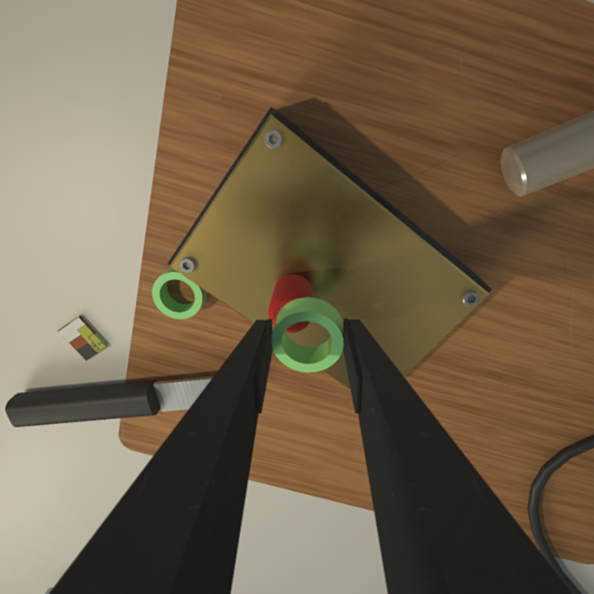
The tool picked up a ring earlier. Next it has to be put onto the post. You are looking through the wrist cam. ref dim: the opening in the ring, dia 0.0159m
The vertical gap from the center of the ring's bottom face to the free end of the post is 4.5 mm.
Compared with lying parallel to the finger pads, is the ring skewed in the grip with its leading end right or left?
right
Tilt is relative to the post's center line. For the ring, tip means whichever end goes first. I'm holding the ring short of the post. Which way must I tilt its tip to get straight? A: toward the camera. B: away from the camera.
B
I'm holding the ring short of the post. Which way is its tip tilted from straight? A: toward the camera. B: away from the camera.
A
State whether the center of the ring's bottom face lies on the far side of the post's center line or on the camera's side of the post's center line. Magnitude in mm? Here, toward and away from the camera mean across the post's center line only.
far side, 1.4 mm
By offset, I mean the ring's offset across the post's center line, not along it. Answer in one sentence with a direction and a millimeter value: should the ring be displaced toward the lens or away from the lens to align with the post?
It should be displaced 1.4 mm toward the lens.
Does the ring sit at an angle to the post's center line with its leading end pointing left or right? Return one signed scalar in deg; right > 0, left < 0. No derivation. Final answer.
1.7
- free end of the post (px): [289, 315]
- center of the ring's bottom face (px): [309, 327]
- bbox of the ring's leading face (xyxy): [275, 297, 342, 355]
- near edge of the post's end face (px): [291, 300]
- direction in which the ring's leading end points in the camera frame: [0.09, -0.46, 0.88]
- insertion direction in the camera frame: [0.05, -0.39, 0.92]
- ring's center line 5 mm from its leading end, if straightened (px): [308, 334]
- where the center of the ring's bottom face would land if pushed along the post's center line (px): [309, 321]
